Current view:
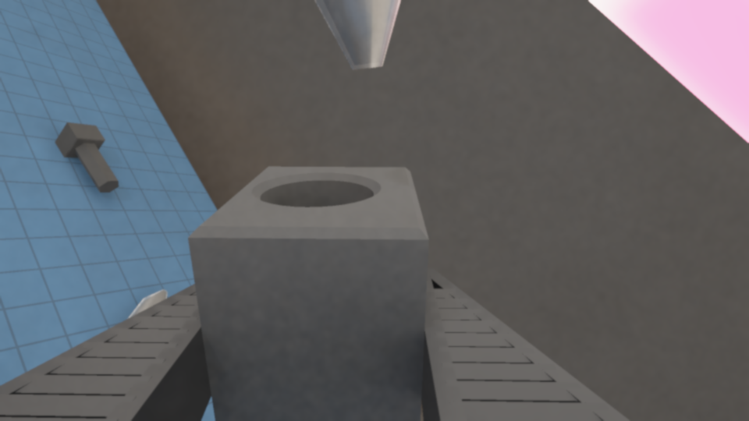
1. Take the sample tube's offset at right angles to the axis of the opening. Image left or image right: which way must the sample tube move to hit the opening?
Image left

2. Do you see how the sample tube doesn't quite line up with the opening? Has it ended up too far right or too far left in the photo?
It's ended up too far right.

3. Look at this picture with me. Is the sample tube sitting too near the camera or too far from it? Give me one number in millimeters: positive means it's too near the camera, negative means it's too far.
+5.3 mm

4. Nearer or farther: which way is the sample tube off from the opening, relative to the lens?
Nearer

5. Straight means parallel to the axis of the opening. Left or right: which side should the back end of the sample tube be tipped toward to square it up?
Right

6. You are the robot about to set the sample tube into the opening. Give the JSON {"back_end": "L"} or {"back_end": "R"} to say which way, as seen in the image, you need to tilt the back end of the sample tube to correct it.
{"back_end": "R"}

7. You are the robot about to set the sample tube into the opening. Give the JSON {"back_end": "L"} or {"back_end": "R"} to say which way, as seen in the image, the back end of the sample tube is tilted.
{"back_end": "L"}
